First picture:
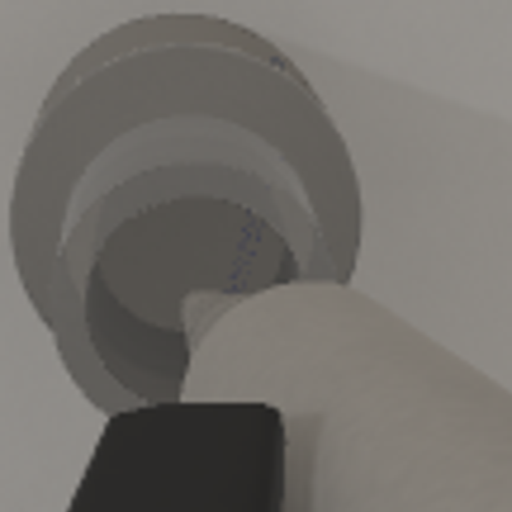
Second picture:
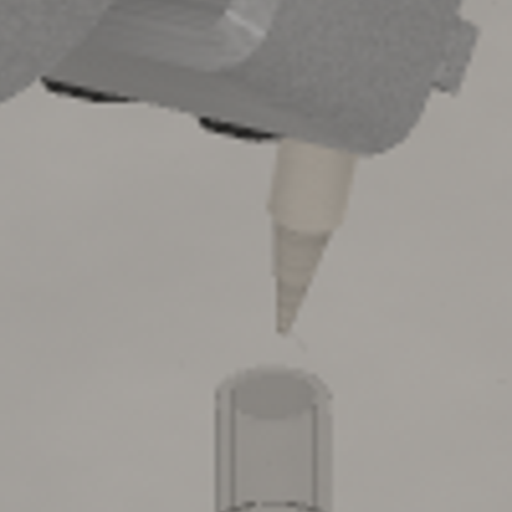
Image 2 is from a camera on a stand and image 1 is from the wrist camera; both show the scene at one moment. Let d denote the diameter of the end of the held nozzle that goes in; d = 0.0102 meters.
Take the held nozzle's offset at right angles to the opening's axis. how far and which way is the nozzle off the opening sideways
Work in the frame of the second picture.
1 mm right
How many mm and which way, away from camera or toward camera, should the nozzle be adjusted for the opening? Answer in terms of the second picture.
2 mm toward the camera.
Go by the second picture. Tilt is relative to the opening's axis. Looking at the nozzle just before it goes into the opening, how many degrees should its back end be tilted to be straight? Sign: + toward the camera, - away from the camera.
-7.2°
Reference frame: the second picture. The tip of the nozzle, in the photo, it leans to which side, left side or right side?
left
